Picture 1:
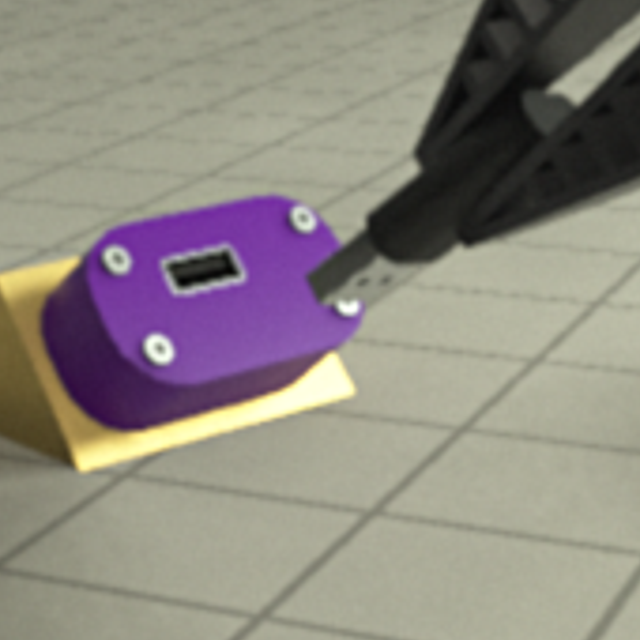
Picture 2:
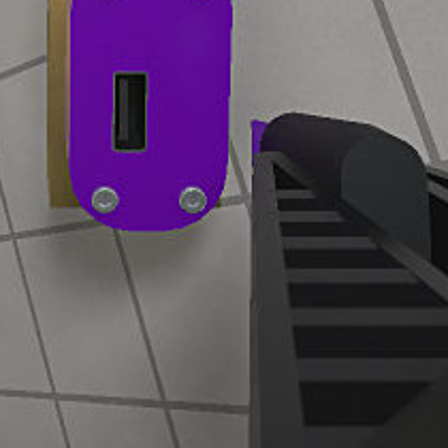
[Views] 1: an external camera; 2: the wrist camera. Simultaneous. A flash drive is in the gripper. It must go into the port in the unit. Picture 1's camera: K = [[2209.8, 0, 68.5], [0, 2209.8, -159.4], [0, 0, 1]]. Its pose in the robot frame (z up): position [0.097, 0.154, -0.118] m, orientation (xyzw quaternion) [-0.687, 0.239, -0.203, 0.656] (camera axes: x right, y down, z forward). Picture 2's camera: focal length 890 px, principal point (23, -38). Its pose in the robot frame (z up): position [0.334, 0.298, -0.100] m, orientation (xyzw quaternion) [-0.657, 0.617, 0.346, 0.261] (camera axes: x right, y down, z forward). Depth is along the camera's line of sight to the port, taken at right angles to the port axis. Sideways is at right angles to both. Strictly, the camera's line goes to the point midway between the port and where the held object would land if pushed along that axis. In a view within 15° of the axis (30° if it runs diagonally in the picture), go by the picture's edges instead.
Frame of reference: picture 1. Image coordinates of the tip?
(336, 289)
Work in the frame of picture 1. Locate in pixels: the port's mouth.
(203, 270)
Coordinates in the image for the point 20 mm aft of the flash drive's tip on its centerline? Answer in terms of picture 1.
(443, 205)
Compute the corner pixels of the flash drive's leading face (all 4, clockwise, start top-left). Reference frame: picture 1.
(301, 276), (354, 272), (371, 301), (318, 307)
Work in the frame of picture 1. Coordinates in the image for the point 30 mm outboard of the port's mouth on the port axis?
(312, 160)
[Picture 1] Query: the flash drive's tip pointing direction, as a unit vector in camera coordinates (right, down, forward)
[-0.62, 0.63, 0.48]
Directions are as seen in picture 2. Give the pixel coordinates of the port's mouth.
(130, 111)
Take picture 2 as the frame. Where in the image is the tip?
(269, 165)
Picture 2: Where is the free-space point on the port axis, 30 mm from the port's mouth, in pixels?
(159, 185)
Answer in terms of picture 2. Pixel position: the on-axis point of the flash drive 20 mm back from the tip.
(315, 185)
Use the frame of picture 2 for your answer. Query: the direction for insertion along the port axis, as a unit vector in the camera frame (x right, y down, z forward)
[0.00, -0.13, 0.99]
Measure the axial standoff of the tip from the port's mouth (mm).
22.9
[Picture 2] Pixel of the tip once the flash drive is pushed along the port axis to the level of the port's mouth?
(228, 112)
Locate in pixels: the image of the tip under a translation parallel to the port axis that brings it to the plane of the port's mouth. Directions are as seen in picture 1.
(250, 368)
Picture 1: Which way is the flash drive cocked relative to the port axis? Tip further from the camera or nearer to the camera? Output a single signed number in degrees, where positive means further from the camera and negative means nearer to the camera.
-14
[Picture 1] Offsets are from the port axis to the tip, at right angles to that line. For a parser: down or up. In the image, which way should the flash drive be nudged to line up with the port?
up
